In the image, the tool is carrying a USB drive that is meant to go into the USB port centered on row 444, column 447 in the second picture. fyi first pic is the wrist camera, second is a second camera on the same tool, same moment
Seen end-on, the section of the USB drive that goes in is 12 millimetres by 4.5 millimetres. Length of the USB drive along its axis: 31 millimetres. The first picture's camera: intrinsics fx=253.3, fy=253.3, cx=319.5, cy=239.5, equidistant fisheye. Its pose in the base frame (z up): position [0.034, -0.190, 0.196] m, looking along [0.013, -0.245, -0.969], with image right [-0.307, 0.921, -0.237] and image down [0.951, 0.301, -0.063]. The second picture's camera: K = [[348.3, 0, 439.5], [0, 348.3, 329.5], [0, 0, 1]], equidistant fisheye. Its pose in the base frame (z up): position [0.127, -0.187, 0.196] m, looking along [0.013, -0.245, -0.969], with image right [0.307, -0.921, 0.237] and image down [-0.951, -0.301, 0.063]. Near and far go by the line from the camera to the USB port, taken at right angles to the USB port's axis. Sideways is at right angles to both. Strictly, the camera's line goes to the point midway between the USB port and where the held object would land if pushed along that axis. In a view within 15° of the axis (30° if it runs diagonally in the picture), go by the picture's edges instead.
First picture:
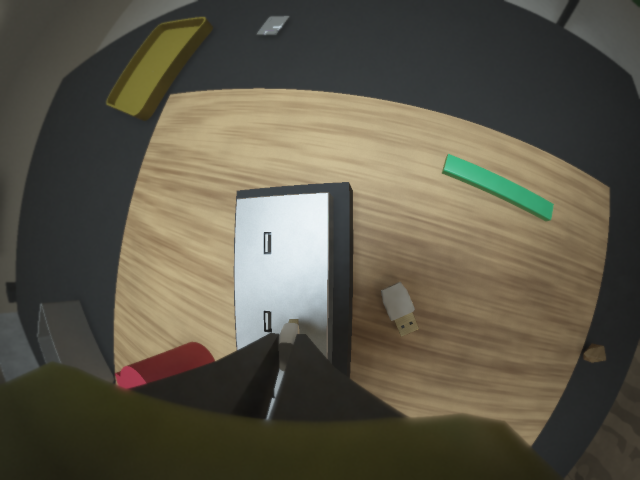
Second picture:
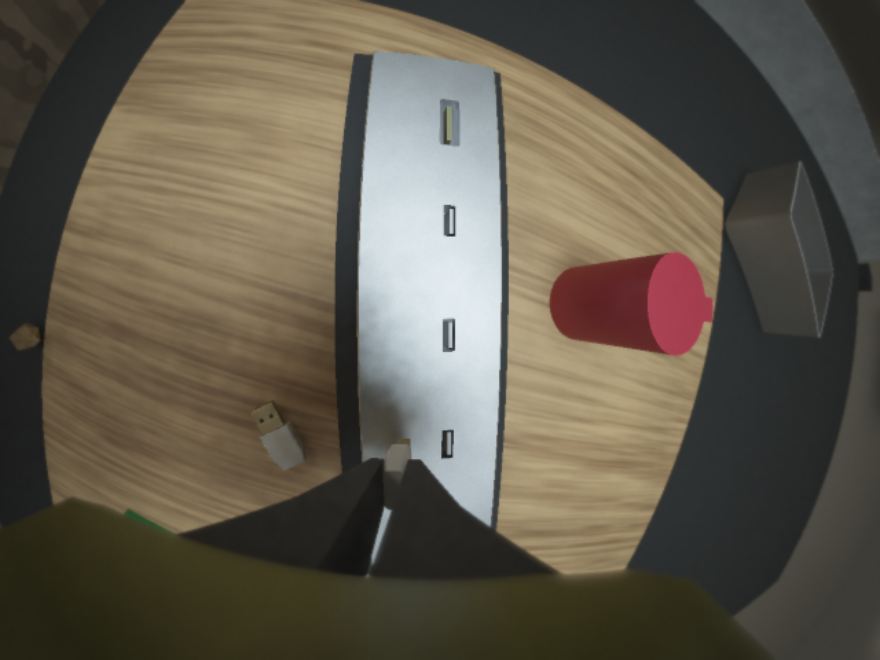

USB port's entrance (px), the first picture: (267, 321)
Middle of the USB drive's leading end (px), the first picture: (294, 330)
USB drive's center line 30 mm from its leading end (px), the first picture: (286, 356)
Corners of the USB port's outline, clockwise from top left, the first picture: (263, 310), (271, 311), (271, 332), (264, 331)
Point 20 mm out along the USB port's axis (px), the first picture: (249, 331)
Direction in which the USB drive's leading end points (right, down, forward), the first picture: [0.00, 0.00, 1.00]
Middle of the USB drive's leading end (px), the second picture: (404, 453)
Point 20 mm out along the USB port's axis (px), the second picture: (462, 465)
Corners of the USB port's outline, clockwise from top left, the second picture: (441, 430), (453, 429), (453, 457), (441, 459)
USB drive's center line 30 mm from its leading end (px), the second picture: (394, 489)
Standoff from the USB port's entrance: 7.2 mm
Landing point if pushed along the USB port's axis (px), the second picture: (401, 446)
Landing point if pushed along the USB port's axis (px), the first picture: (298, 326)
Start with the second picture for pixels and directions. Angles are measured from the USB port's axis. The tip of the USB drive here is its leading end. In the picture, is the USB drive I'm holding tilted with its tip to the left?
No
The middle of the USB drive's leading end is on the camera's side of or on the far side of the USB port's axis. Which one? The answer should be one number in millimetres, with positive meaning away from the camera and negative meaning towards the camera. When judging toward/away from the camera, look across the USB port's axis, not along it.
-8.3
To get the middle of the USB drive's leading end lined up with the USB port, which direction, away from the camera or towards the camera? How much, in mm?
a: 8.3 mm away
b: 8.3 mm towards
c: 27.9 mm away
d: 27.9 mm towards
a
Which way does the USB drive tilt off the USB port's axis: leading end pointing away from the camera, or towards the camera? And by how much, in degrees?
Away, 9 degrees
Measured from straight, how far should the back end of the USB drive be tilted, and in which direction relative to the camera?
9°, away from the camera
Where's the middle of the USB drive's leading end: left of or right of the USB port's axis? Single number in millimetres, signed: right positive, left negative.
-15.9
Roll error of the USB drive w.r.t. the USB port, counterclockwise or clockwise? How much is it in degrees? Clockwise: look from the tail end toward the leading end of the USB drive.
0 degrees
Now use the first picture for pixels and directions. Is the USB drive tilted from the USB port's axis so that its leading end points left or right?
Left
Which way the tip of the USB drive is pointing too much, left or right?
It points too much to the left.
